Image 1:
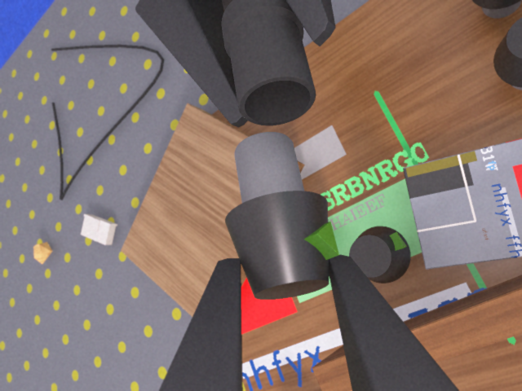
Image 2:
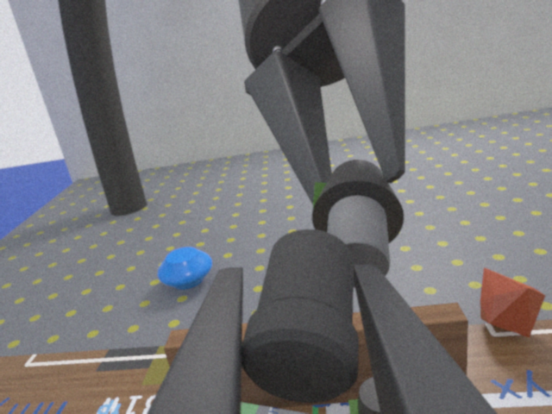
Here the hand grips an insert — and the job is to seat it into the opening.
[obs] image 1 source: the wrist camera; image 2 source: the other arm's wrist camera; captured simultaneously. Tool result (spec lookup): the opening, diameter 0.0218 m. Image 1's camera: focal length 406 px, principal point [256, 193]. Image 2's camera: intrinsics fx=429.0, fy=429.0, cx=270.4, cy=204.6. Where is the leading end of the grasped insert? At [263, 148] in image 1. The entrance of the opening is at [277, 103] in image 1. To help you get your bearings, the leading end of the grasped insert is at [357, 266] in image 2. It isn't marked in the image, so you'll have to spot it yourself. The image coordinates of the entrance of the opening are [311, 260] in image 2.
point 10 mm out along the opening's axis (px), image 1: [282, 128]
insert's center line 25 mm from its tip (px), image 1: [276, 212]
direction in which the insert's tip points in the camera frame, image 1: [-0.16, -0.89, 0.42]
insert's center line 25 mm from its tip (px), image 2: [357, 220]
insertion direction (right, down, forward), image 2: [-0.17, 0.59, -0.79]
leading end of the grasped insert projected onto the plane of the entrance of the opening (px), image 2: [357, 282]
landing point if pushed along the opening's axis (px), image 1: [260, 131]
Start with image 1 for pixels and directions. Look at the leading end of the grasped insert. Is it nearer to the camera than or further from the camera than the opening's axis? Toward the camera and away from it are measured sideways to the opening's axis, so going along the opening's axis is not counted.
further
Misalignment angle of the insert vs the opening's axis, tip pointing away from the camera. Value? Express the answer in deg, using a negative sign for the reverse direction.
0
